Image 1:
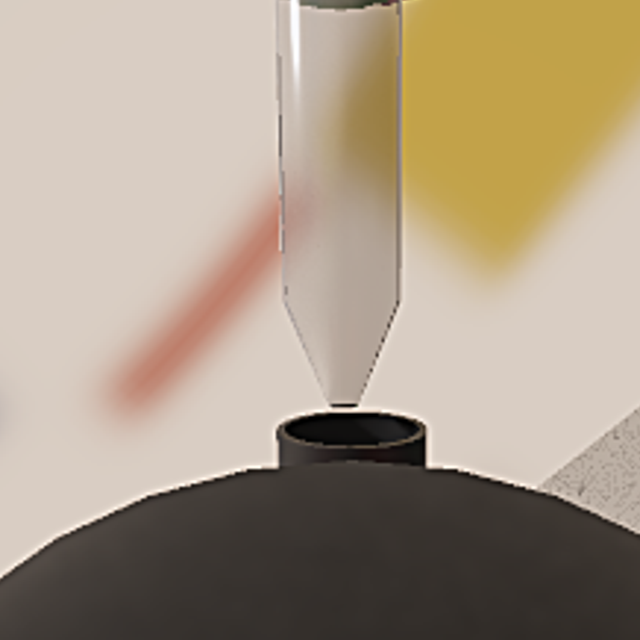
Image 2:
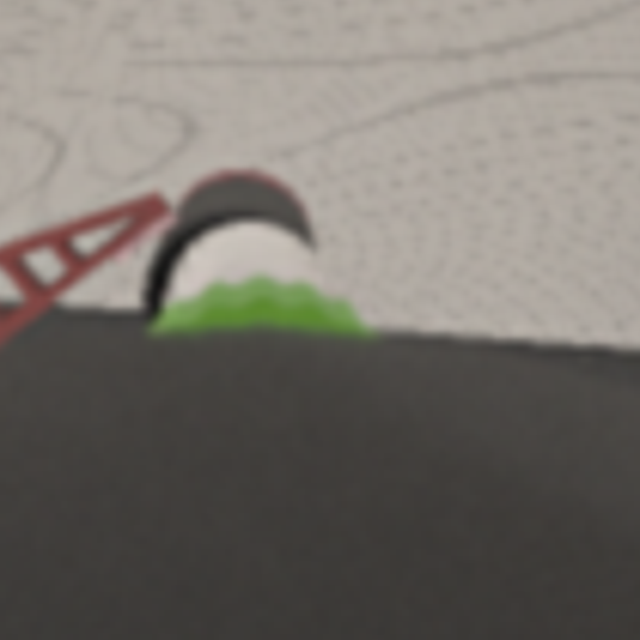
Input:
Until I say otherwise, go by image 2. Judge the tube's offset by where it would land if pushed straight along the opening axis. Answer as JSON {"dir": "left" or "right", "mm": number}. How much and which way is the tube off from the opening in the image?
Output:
{"dir": "right", "mm": 2.9}
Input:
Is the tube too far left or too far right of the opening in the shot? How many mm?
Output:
Right, 2.9 mm
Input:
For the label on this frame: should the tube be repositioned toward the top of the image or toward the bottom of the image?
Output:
Bottom
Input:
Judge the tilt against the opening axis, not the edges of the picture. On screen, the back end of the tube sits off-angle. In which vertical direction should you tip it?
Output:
Down
